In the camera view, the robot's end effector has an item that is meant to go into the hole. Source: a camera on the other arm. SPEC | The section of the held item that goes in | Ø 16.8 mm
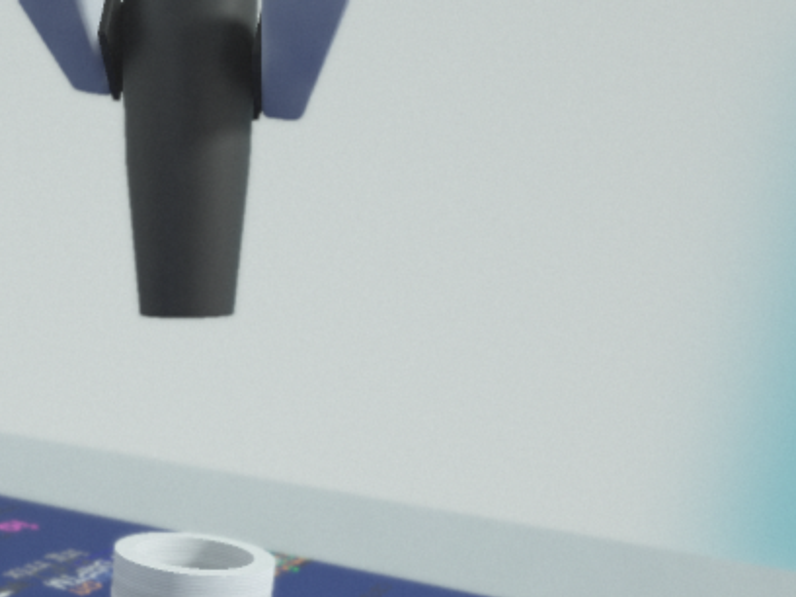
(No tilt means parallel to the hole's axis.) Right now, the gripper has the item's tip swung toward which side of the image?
Right

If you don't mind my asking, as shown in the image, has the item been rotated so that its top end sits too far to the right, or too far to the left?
Its top end sits 5° too far to the left.

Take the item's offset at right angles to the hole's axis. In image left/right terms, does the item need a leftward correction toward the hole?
No

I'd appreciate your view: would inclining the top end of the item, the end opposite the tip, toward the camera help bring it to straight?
No
